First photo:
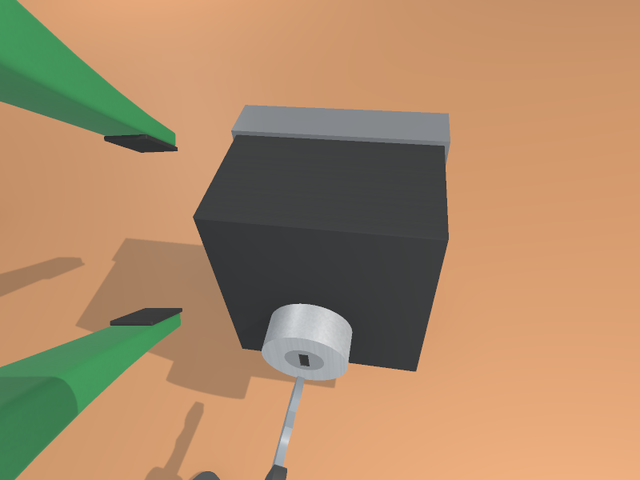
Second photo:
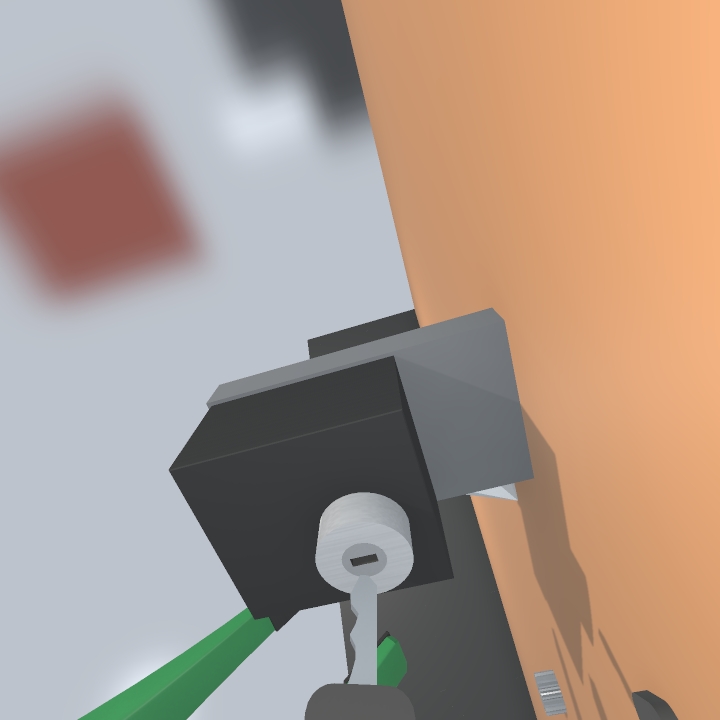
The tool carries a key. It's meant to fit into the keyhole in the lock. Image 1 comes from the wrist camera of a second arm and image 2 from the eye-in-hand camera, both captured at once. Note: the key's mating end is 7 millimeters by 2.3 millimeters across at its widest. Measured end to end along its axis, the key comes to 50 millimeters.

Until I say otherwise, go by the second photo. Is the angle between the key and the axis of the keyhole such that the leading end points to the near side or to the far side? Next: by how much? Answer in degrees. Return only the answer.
Near side, 3°
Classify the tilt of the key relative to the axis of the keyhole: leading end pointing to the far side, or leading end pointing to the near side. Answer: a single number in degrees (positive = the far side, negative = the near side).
-3
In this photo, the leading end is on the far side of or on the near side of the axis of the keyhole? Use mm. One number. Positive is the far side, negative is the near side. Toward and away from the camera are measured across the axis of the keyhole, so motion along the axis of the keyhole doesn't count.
0.0
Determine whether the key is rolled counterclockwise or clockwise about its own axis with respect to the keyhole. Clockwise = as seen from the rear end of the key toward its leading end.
Clockwise
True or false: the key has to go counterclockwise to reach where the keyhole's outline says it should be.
True.
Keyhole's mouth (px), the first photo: (304, 360)
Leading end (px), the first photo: (300, 378)
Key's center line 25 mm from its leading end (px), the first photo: (278, 462)
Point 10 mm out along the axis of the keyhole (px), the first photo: (297, 390)
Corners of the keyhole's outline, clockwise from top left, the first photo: (298, 353), (308, 355), (309, 366), (300, 365)
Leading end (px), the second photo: (364, 578)
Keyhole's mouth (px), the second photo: (364, 560)
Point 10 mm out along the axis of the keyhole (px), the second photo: (364, 590)
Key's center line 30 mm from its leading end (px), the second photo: (360, 702)
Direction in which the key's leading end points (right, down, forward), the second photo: [0.03, -0.43, 0.90]
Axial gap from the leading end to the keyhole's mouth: 6.1 mm
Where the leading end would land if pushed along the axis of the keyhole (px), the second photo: (364, 560)
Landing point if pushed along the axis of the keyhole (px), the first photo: (304, 360)
